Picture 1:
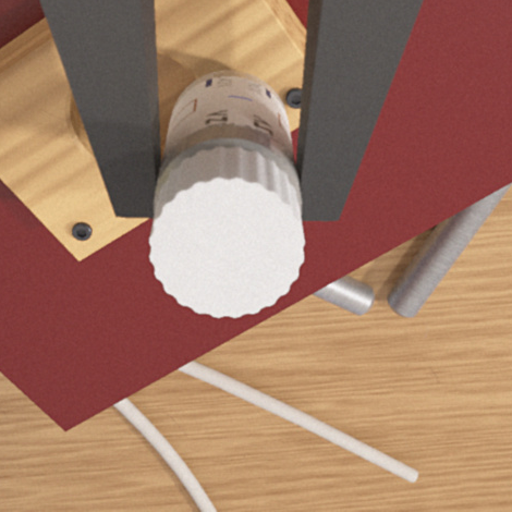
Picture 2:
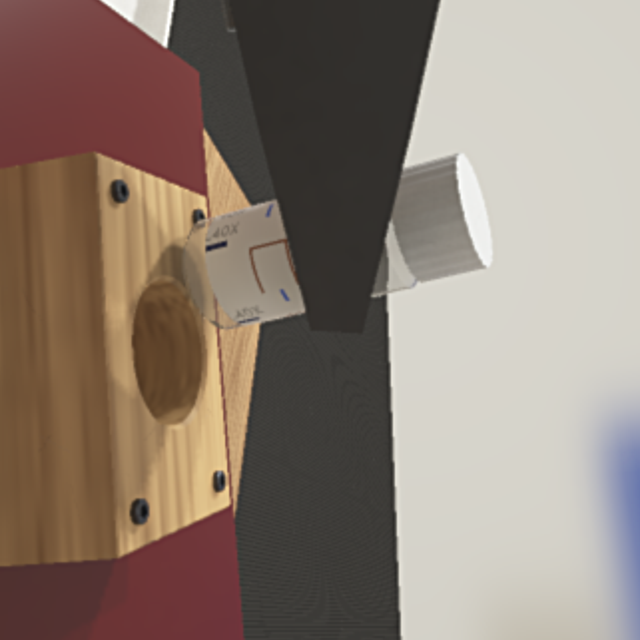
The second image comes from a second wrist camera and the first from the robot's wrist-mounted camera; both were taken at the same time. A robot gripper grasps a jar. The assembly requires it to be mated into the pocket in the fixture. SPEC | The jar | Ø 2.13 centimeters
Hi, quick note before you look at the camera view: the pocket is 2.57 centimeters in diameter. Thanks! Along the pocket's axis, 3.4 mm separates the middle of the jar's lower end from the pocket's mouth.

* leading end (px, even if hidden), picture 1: (229, 124)
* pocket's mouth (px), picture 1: (139, 115)
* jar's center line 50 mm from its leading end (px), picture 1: (227, 240)
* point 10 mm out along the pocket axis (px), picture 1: (134, 140)
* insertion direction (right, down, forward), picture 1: [-0.05, -0.49, 0.87]
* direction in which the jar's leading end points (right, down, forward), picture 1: [-0.05, -0.37, 0.93]
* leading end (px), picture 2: (208, 276)
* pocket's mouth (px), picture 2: (173, 351)
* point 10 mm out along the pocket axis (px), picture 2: (225, 345)
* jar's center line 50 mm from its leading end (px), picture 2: (458, 214)
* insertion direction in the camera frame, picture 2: [-0.97, 0.14, 0.20]
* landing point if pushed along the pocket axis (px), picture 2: (192, 279)
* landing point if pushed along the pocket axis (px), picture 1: (229, 116)
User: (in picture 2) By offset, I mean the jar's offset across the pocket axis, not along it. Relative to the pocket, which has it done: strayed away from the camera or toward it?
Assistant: away
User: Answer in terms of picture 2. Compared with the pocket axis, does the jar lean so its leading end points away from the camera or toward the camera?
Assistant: away
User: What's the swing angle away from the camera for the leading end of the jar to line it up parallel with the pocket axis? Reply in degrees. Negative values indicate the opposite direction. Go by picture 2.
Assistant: -5.8
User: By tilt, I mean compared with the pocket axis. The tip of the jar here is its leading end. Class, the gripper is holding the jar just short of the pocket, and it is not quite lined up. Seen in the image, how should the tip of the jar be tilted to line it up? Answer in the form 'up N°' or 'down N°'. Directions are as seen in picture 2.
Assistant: up 4.9°
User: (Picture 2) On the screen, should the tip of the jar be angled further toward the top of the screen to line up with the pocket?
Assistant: Yes
